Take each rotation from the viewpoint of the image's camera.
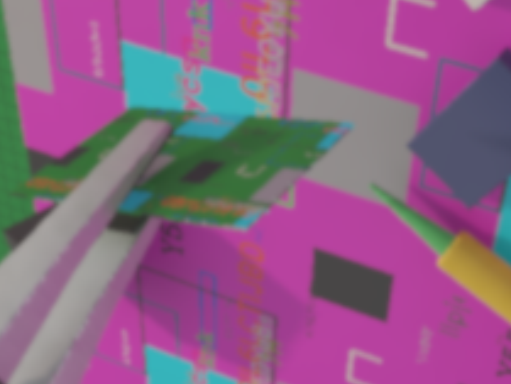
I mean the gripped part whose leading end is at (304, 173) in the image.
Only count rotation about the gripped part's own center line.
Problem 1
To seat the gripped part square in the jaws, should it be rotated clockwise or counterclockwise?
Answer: counterclockwise
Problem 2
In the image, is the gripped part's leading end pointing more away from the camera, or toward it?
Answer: toward
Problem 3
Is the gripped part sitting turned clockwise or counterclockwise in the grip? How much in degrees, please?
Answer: 16° clockwise
